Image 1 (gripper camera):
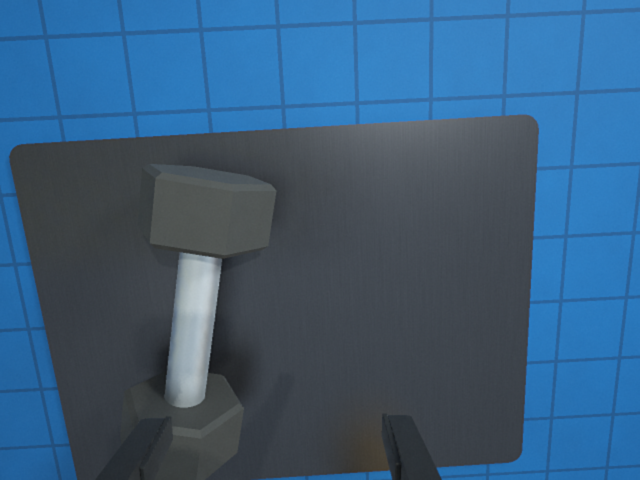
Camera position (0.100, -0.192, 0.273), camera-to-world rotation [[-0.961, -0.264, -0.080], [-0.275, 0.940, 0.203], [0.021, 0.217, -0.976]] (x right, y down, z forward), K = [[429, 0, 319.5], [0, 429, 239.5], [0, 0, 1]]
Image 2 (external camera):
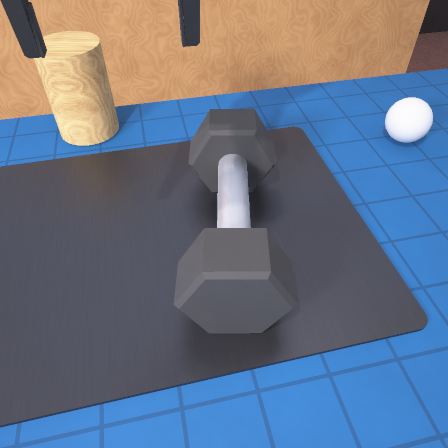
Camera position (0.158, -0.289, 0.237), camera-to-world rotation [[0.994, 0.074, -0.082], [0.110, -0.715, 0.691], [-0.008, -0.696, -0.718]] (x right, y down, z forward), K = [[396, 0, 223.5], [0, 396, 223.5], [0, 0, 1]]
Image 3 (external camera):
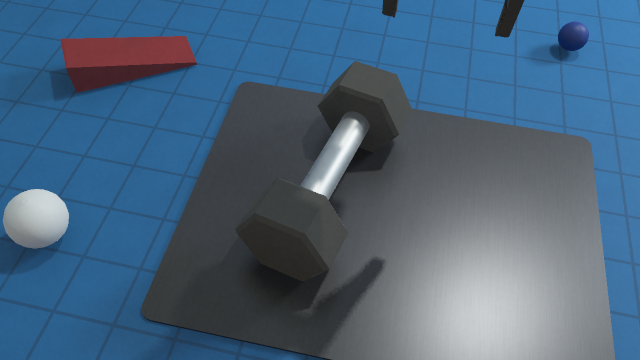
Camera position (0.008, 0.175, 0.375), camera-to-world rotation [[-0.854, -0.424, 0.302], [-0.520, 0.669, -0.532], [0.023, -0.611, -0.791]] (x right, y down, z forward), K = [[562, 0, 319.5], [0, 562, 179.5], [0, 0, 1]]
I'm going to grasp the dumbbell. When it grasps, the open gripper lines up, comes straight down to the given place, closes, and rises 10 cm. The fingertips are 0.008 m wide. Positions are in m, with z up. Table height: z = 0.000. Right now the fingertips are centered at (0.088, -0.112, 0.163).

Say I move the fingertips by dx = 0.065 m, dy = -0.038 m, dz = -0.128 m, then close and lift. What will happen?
A finger hits the dumbbell on the way in.

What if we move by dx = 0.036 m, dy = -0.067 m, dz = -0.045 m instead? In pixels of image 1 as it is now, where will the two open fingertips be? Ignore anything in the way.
(152, 161) and (324, 160)

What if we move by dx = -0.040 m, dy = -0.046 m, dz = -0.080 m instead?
(335, 248) and (467, 248)

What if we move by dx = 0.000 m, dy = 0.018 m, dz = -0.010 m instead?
(170, 456) and (359, 453)

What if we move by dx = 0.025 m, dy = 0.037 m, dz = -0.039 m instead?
(121, 428) and (276, 426)

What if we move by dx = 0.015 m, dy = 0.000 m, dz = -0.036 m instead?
(162, 355) and (327, 353)

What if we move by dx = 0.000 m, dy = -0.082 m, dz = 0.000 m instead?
(239, 149) and (479, 149)

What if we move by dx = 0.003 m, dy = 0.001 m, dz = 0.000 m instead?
(162, 427) and (371, 425)

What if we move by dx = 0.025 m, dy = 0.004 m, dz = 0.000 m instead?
(83, 420) and (295, 417)
